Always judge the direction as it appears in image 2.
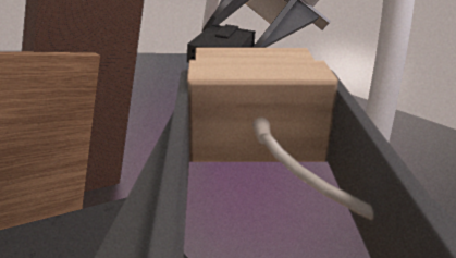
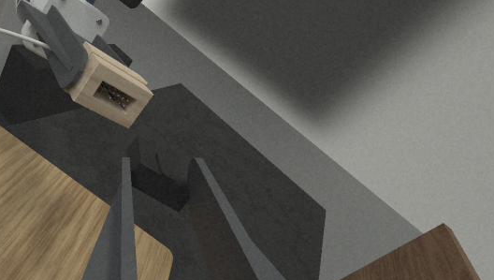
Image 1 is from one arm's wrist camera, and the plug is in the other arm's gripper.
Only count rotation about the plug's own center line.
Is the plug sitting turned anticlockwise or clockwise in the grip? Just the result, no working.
clockwise

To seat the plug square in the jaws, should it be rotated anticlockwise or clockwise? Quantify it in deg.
32° anticlockwise
